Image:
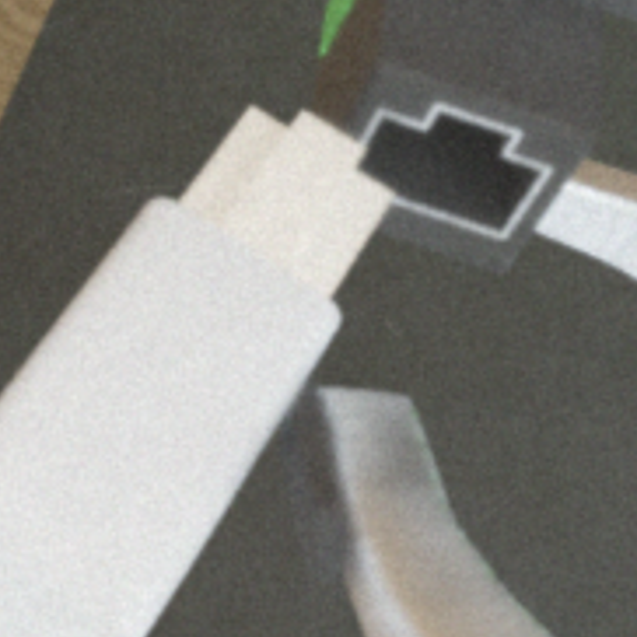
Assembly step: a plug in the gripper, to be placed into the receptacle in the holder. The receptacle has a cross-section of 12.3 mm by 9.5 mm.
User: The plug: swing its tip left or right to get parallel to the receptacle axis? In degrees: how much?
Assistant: 17° left
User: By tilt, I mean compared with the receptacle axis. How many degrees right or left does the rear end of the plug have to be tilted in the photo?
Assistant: 17° right.
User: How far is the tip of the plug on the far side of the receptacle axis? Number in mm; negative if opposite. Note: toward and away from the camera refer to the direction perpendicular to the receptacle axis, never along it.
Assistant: -1.6
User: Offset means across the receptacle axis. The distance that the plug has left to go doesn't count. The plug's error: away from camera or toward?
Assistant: Toward the camera.
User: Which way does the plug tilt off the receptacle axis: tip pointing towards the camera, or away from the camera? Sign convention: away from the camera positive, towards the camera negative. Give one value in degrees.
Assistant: 5
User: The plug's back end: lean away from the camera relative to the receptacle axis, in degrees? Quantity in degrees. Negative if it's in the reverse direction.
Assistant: -5
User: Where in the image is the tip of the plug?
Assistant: x=306, y=177
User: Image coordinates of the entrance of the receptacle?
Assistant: x=443, y=175
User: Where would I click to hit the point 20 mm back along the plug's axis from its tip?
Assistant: x=184, y=355
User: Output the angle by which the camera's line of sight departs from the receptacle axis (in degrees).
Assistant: 45
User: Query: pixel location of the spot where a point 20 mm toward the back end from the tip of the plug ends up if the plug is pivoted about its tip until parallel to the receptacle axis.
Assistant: x=273, y=395
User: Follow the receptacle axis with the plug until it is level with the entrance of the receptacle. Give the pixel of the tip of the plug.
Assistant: x=311, y=144
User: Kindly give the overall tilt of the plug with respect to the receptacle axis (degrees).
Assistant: 18
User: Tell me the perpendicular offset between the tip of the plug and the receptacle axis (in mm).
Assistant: 9.6
